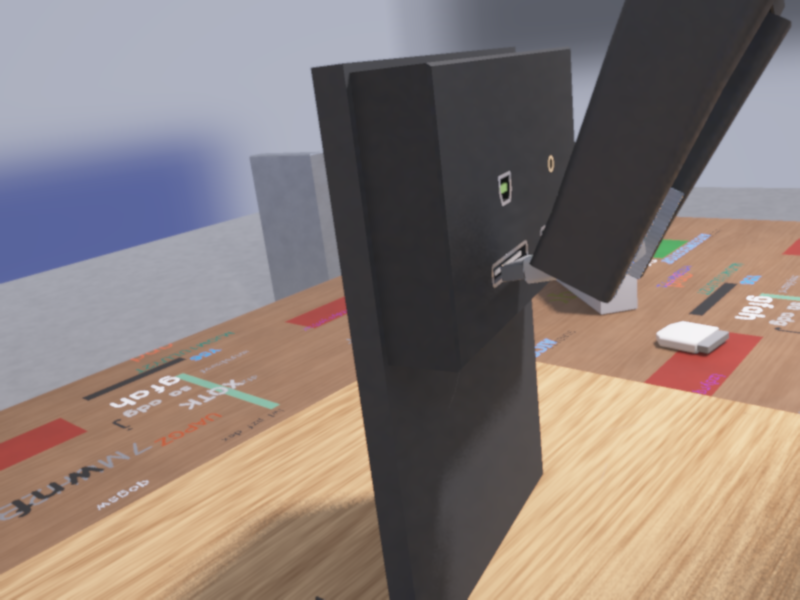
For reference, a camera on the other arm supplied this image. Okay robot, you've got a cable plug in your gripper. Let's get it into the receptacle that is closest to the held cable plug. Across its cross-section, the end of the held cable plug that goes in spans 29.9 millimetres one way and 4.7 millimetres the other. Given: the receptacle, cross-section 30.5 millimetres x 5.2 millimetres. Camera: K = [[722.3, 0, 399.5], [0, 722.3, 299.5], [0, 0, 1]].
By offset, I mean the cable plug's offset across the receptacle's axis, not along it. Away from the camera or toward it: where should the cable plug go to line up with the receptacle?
Away from it

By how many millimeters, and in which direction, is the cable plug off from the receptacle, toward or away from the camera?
5.2 mm toward the camera

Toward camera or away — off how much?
5.2 mm toward the camera.

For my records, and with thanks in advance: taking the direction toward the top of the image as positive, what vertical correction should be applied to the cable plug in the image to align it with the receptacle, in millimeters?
+1.7 mm

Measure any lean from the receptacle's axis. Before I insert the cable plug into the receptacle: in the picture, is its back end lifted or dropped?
Lifted

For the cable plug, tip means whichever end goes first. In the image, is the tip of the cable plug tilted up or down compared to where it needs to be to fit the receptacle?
down

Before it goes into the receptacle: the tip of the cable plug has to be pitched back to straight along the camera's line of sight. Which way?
Away from the lens

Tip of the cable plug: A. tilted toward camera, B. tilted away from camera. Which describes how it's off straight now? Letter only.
A
